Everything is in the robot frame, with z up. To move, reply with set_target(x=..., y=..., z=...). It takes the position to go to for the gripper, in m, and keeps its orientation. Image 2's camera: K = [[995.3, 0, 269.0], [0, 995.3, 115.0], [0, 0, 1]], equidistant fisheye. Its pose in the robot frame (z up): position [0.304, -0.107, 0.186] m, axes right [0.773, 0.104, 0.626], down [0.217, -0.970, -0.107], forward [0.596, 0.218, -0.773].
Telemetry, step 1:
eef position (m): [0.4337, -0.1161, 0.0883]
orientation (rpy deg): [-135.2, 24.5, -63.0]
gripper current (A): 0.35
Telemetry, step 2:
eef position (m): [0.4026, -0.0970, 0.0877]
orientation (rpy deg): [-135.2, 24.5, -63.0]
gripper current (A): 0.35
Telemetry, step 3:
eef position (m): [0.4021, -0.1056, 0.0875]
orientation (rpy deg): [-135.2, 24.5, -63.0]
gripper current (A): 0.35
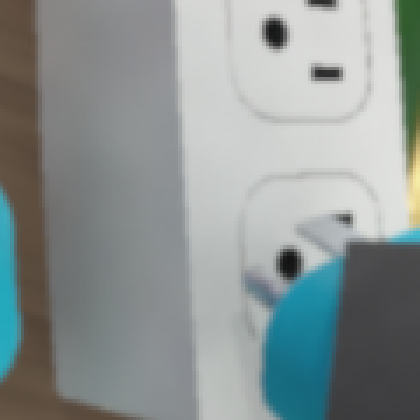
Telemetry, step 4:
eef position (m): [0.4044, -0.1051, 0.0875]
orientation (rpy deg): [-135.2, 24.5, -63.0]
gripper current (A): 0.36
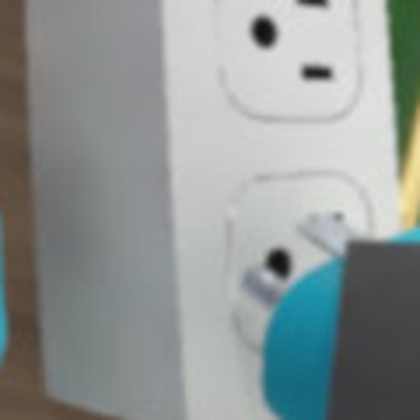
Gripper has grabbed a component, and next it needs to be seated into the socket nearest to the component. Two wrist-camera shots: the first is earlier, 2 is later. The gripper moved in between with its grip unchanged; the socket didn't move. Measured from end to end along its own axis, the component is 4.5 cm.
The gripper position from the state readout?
[0.4044, -0.1051, 0.0875]
